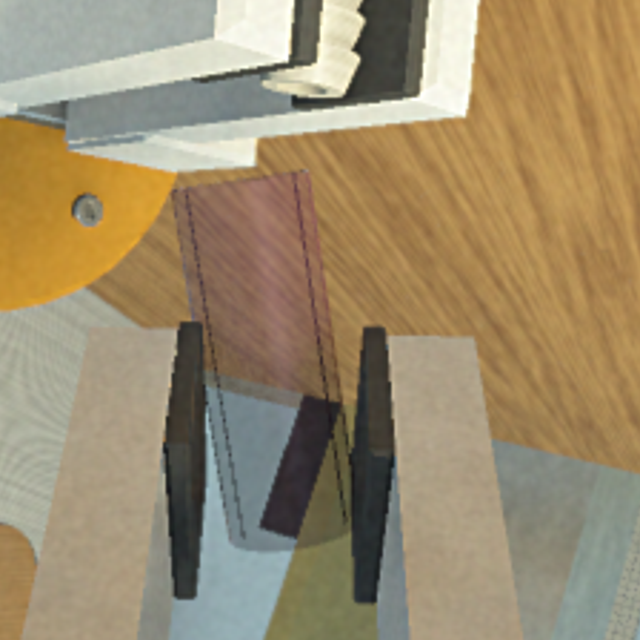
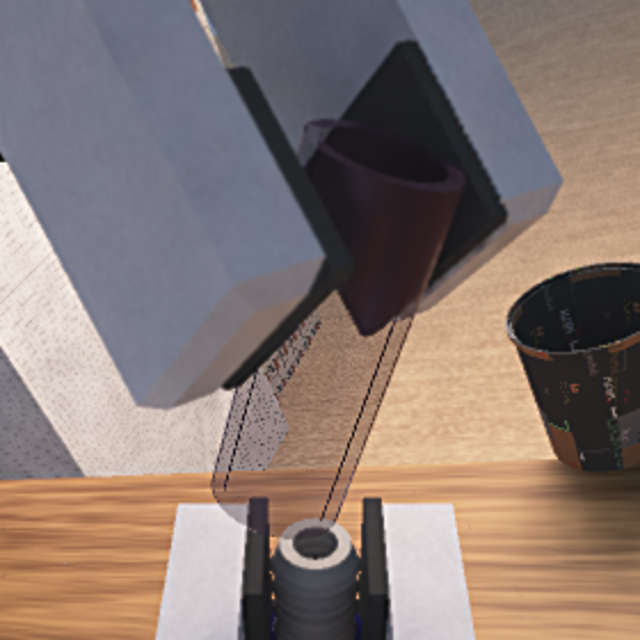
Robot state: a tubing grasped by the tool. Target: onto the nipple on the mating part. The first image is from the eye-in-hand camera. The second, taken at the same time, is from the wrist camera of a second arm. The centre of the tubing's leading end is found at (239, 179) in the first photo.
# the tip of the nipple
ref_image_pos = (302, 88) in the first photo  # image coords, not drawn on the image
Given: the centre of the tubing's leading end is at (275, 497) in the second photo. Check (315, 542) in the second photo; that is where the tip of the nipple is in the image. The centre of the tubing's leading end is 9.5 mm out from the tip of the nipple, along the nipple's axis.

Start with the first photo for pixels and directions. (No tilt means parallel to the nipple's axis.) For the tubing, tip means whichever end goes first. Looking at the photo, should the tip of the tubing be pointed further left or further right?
It should be pointed further right.
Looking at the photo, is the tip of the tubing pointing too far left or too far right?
It's pointing too far left.
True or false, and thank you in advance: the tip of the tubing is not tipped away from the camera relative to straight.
True
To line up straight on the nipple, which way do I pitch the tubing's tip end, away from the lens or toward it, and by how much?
Away from the lens, 6°
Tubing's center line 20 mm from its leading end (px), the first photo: (271, 379)
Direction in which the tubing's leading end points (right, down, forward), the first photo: [-0.15, -0.97, -0.17]
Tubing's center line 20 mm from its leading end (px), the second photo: (330, 327)
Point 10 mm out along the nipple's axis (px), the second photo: (315, 476)
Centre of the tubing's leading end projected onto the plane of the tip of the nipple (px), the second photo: (277, 560)
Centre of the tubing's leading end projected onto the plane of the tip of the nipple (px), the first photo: (251, 81)
